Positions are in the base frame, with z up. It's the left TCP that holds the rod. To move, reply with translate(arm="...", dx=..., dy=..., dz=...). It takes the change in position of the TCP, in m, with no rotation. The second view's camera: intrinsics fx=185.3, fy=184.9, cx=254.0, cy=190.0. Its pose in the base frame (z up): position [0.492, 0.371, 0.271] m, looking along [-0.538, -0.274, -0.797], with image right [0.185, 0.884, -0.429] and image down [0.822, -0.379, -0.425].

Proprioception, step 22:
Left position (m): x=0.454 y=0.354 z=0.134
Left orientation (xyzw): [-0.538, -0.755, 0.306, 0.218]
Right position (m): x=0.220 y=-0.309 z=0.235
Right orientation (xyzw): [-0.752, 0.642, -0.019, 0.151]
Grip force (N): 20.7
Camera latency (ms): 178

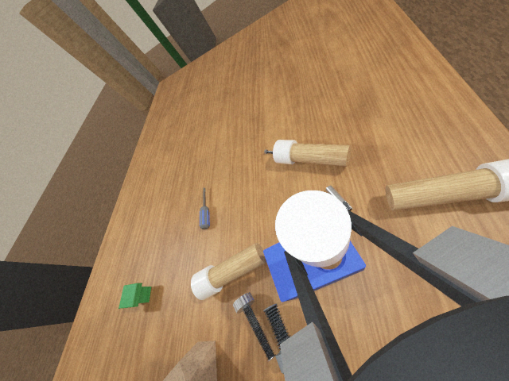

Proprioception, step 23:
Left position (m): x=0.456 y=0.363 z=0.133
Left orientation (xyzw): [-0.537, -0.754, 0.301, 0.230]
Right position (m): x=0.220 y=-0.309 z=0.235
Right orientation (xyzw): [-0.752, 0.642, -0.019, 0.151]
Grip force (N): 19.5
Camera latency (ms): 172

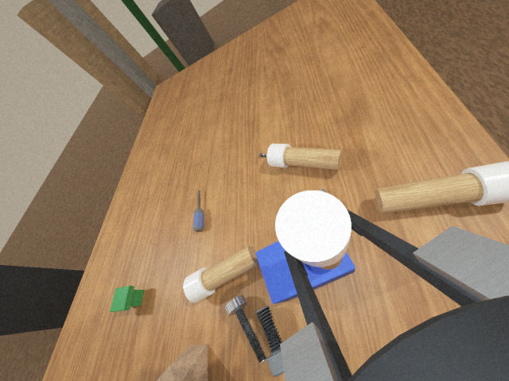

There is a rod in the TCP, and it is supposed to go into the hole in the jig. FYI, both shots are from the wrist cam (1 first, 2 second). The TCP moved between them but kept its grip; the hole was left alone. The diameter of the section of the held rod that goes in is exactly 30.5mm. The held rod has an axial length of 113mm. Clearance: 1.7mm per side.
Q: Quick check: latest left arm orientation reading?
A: [-0.537, -0.754, 0.301, 0.230]

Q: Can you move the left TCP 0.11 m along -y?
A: translate(arm="left", dx=0.000, dy=-0.110, dz=0.000)
